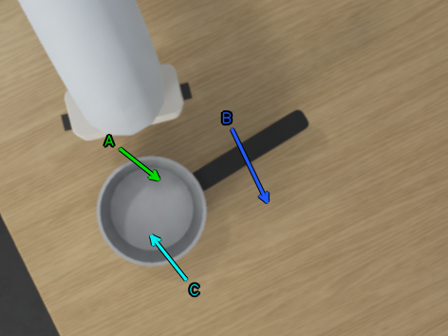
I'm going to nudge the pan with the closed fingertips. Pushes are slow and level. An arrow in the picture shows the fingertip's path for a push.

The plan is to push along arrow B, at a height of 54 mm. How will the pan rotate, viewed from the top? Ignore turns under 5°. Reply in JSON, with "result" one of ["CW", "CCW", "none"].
{"result": "CW"}
